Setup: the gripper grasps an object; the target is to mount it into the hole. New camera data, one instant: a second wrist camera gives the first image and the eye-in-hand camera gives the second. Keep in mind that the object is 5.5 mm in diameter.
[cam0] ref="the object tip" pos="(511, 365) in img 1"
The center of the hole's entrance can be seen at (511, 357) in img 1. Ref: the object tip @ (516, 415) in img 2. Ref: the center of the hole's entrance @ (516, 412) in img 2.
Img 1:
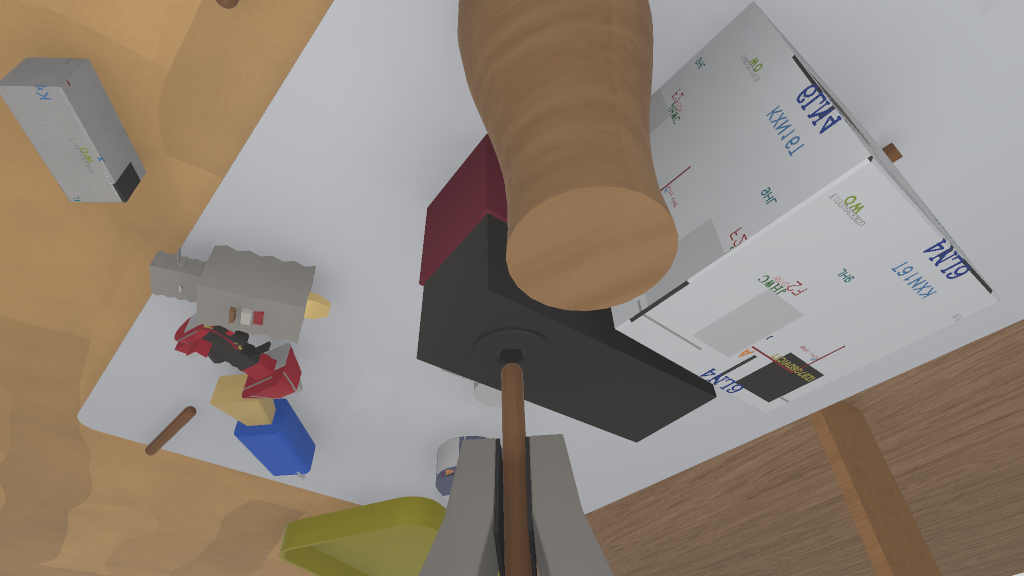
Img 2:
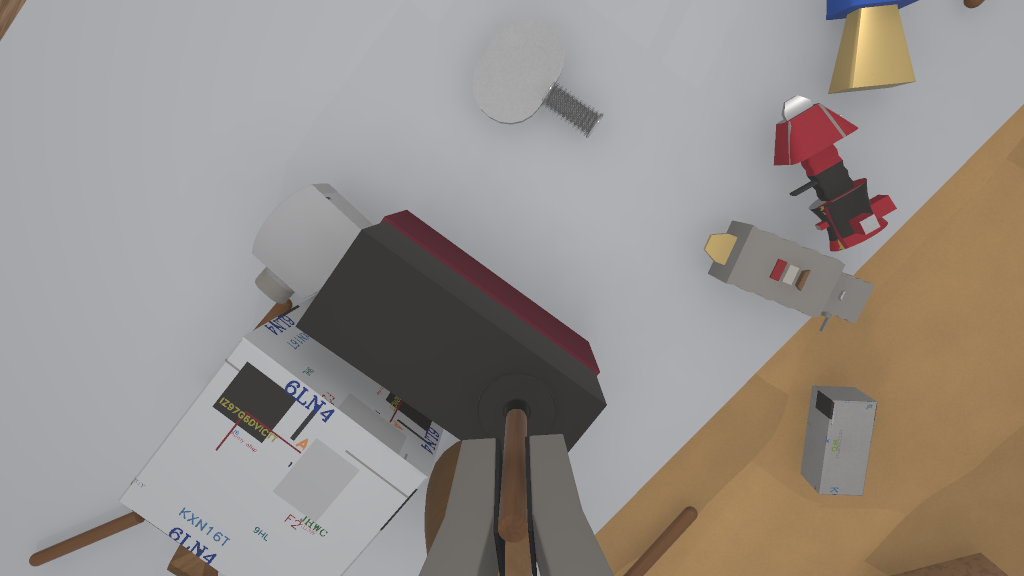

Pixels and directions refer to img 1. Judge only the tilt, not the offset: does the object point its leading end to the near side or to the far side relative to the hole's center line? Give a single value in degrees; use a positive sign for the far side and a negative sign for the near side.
0
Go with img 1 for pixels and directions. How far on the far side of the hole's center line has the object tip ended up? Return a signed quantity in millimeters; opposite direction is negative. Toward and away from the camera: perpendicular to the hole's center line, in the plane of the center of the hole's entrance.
+0.1
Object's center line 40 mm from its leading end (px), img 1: (517, 522)
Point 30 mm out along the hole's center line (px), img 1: (515, 467)
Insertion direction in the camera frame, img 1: [-0.03, -0.73, 0.68]
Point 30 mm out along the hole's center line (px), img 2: (514, 465)
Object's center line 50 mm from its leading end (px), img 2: (513, 523)
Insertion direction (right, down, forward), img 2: [0.02, -0.19, 0.98]
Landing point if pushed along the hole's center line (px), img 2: (516, 411)
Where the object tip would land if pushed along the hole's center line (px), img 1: (511, 357)
